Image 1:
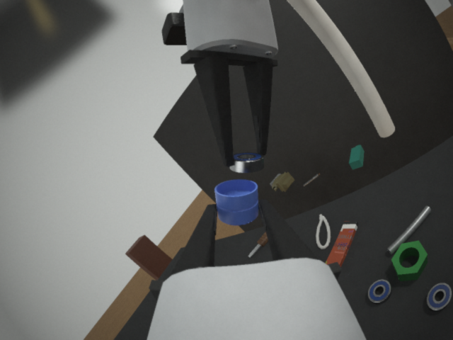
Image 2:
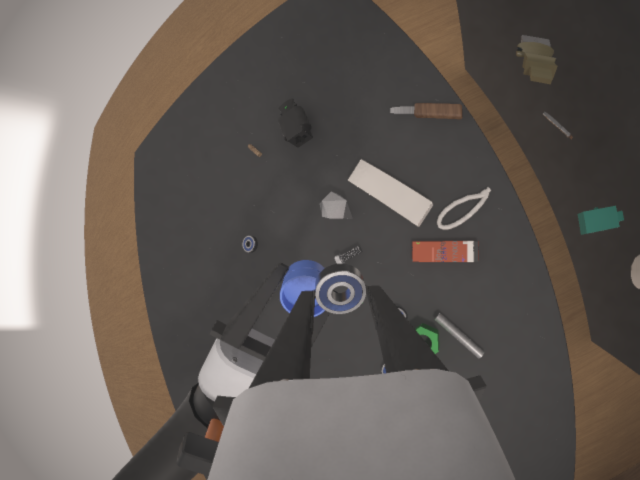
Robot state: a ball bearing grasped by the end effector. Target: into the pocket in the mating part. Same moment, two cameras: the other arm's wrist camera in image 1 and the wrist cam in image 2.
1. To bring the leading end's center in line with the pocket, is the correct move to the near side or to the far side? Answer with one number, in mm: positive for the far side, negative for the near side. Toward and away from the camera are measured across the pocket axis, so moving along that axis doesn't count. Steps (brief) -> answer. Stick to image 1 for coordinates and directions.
Image 1: leading end at [246, 166], pocket at [236, 187]
Image 2: leading end at [339, 285], pocket at [304, 297]
Let g be the gap along the axis, d the offset away from image 1's camera, and s the offset to the right in image 1
s ≈ 9.5 mm
In image 1 it looks 15.6 mm out along the axis: 0.92 g + 0.4 d - 0.01 s = 15.6
In image 2 it looks -8.9 mm out along the axis: 0.54 g - 0.74 d + 0.4 s = -8.9
Solving: g = 7.3 mm, d = 22.5 mm
So: -22.5

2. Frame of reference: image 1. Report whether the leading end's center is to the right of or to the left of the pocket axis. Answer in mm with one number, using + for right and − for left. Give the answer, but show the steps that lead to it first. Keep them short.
Leading end at [246, 166], pocket at [236, 187]
Gap along the axis ≈ 7.5 mm
Pushed straight in, it lands at [247, 175]
Its miss has a component of 12.2 px right
Scale that way ≈ 1.29 px/mm
Offset = 12.2 / 1.29 = 9.5 mm
So: 9.5
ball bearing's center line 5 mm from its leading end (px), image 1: [246, 161]
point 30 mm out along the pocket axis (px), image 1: [232, 146]
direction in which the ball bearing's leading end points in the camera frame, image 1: [0.06, 0.95, 0.30]
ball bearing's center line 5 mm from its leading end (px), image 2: [340, 290]
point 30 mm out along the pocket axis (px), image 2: [302, 328]
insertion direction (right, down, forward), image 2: [0.01, -0.32, 0.95]
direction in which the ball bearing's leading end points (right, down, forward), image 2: [-0.01, -0.35, 0.94]
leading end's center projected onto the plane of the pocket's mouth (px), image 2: [338, 279]
